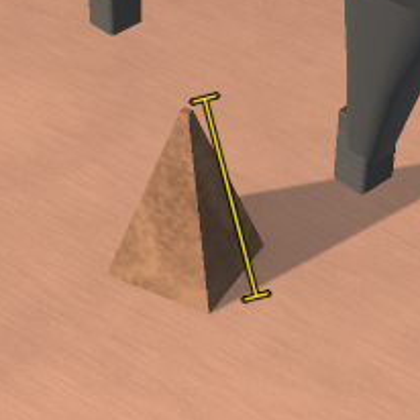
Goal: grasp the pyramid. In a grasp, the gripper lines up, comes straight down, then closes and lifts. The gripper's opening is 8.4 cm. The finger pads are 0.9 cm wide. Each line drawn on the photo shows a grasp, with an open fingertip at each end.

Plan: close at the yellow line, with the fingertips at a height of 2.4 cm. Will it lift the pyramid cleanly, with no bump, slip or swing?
No.
